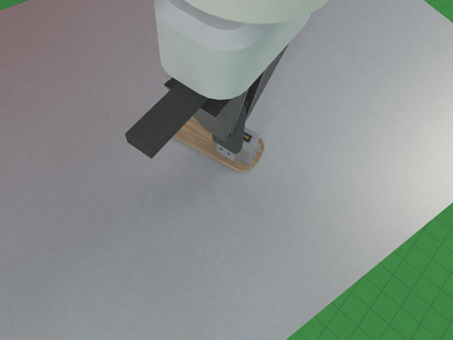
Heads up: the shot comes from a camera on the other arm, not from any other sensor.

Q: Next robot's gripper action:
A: Tilt the held USB connector's upper end 2 deg right, pivoting on its tip. Twist it 6 deg counterclockwise, as seen from its upper end. Shift the held USB connector 6.9 mm right and 15.3 mm to the far side. Then guide it straight in.
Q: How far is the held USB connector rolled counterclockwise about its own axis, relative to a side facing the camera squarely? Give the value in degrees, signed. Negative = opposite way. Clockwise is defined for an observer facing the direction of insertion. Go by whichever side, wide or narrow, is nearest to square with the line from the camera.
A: -33
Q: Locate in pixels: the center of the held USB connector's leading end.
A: [226, 153]
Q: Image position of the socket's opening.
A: [241, 134]
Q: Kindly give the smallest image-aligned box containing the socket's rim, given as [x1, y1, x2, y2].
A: [230, 127, 252, 142]
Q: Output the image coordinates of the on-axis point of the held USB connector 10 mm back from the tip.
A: [227, 145]
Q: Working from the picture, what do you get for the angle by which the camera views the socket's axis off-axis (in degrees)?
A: 33 deg
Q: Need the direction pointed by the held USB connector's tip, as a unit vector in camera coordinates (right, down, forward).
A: [-0.02, 0.43, 0.90]
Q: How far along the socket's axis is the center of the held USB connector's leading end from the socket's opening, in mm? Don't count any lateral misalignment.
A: 1.5 mm
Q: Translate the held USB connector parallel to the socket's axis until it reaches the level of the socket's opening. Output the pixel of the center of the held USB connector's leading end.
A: [226, 154]
